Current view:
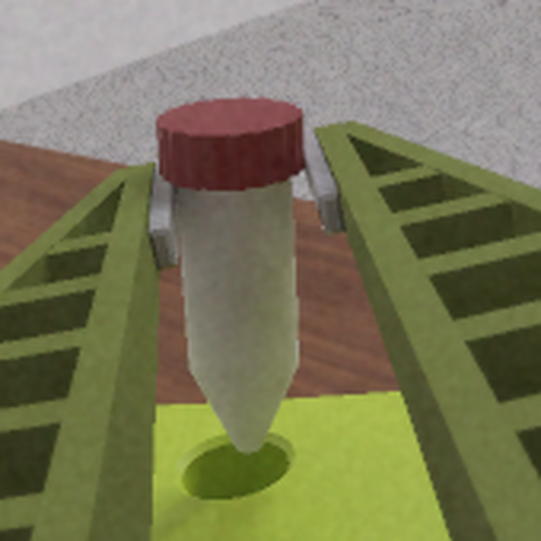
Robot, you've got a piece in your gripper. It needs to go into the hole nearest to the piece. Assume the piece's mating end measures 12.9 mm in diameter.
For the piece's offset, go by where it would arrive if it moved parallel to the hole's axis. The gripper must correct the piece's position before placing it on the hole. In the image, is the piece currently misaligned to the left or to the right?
To the right

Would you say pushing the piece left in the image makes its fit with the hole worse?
No

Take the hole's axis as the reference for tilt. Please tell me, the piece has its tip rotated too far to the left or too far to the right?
Too far to the left.
